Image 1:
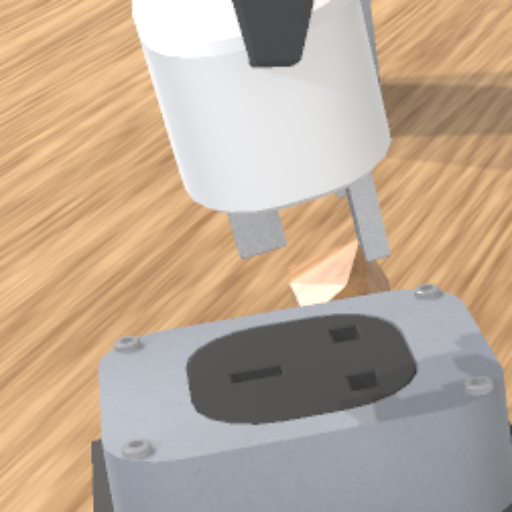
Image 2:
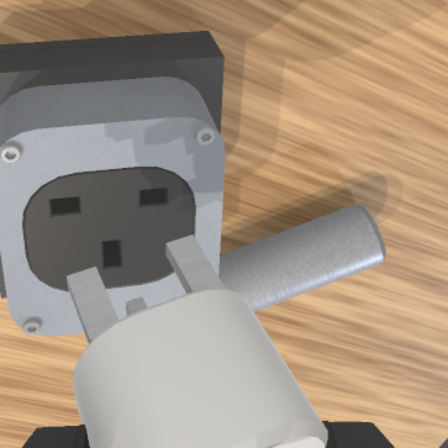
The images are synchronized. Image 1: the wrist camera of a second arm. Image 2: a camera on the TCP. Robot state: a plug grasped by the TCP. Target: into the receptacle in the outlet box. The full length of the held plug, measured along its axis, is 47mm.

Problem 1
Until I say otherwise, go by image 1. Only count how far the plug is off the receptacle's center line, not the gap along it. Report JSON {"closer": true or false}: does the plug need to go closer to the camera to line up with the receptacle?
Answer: {"closer": false}
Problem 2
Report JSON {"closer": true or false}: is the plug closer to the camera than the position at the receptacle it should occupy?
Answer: {"closer": true}
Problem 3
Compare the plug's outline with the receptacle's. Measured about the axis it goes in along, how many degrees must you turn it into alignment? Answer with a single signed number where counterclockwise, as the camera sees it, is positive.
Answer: -3 degrees
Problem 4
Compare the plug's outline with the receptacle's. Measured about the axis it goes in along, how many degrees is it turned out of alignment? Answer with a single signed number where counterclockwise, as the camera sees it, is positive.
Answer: +3 degrees
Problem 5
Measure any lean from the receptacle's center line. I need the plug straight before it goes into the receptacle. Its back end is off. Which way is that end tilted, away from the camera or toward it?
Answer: Toward the camera.
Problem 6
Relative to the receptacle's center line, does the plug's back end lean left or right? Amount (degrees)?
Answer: left, 6 degrees
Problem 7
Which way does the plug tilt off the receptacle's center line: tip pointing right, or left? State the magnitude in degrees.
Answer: right, 6 degrees
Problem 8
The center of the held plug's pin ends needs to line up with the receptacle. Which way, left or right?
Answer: left
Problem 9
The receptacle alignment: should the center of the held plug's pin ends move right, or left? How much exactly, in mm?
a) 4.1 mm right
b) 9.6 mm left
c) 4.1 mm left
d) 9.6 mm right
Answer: c
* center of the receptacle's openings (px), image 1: (299, 365)
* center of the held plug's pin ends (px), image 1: (305, 235)
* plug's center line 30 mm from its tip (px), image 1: (265, 81)
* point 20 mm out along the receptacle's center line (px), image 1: (284, 257)
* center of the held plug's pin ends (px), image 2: (132, 288)
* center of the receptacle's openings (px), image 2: (111, 231)
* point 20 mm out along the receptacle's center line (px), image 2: (120, 289)
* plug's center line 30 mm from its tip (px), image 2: (190, 411)
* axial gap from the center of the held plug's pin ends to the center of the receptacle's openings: 24.1 mm
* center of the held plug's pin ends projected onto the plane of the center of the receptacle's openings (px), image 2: (119, 218)
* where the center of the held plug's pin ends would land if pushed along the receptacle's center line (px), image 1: (324, 366)
